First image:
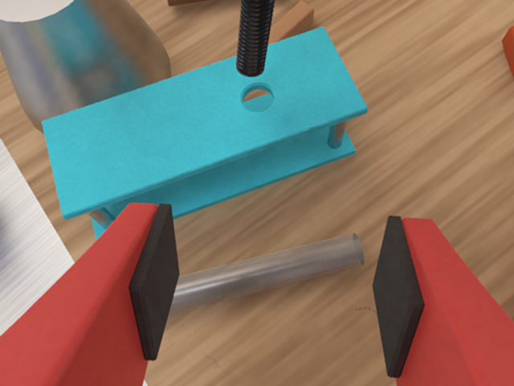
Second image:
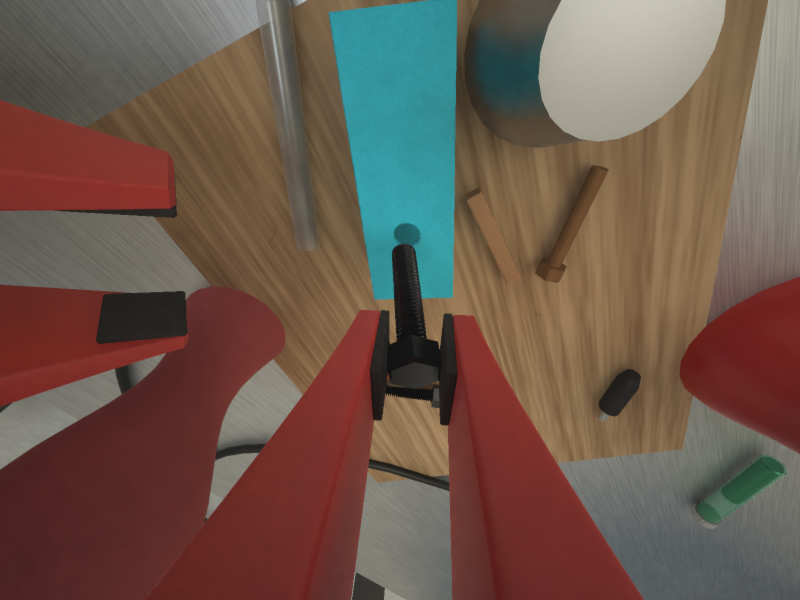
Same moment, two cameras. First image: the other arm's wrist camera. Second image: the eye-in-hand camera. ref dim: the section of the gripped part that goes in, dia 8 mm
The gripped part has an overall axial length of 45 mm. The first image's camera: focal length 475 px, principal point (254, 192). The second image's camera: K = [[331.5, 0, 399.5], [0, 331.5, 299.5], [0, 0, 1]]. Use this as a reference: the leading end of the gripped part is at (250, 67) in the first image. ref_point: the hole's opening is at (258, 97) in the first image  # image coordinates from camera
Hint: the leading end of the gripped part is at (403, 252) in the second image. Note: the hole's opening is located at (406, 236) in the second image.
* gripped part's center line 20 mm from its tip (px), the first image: (257, 3)
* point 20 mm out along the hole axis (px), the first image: (254, 54)
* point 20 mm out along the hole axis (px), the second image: (402, 264)
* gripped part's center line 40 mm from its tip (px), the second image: (413, 357)
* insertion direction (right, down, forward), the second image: [0.07, -0.59, 0.80]
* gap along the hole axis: 0.015 m
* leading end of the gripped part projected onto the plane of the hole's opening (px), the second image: (406, 232)
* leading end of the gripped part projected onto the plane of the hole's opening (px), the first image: (253, 98)

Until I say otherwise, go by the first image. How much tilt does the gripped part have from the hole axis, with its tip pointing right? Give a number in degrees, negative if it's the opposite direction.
-9.7

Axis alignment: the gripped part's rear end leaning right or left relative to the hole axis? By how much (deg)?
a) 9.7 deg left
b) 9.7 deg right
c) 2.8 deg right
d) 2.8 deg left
b

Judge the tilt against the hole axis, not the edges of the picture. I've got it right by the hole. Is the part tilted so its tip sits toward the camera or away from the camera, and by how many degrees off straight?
Tip toward the camera, 9.1°

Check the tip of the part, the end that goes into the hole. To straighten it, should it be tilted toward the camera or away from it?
Away from it

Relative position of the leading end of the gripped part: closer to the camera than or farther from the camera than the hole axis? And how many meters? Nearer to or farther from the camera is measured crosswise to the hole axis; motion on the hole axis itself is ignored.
0.000 m
